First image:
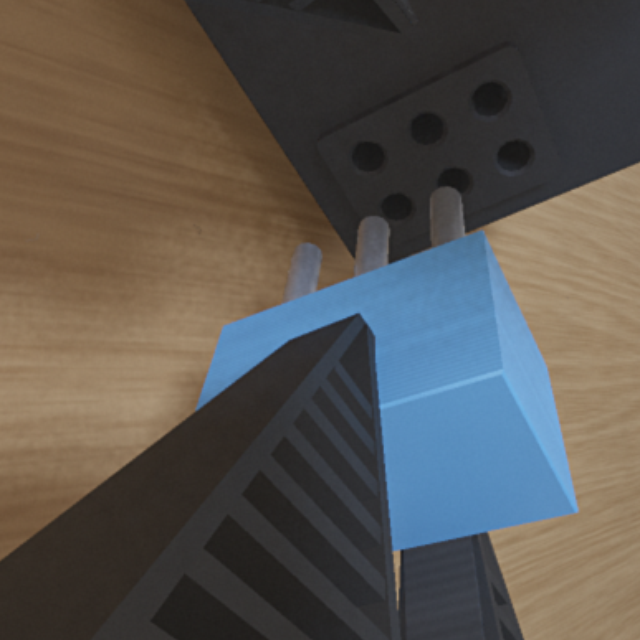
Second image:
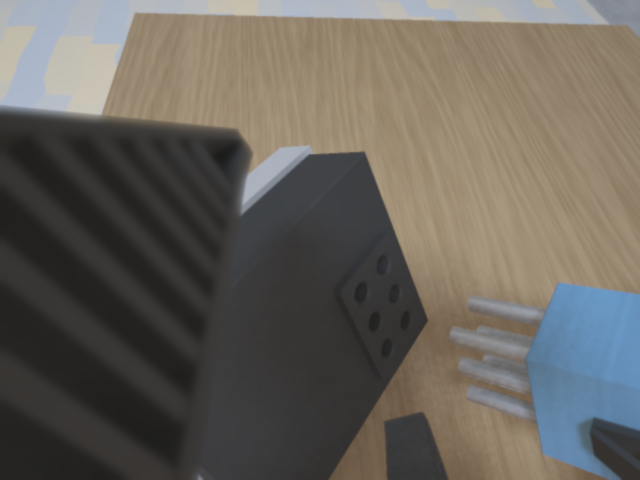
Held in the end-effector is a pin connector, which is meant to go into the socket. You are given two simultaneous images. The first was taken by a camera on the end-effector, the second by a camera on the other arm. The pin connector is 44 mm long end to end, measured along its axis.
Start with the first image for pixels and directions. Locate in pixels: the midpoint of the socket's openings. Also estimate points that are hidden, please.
[440, 158]
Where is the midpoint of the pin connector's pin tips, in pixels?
[390, 257]
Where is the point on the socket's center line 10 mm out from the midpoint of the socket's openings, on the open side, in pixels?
[443, 184]
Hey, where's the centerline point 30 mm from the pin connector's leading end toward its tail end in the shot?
[384, 397]
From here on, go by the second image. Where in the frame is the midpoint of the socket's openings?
[386, 308]
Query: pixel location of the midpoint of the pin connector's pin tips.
[470, 348]
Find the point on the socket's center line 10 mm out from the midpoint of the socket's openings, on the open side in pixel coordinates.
[414, 314]
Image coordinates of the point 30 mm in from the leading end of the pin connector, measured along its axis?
[592, 381]
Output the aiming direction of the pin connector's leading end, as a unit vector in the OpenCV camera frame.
[-0.75, -0.10, 0.66]
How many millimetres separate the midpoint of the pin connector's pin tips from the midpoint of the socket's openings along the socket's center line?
24.3 mm
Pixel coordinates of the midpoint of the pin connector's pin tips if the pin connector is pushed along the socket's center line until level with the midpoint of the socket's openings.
[397, 329]
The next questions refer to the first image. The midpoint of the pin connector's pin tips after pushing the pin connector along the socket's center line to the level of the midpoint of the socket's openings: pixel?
[392, 184]
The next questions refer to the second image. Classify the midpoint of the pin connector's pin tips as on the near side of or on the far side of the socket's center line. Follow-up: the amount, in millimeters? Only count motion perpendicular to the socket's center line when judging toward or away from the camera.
far side, 8.8 mm
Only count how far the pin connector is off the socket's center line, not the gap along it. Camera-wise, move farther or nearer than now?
Nearer
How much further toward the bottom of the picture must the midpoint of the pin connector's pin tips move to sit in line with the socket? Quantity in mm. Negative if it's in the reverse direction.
-5.5
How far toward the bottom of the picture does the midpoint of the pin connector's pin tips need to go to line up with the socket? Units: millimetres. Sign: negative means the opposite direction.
-5.5
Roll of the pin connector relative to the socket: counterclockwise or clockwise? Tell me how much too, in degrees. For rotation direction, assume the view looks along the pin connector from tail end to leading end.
clockwise, 1 degree
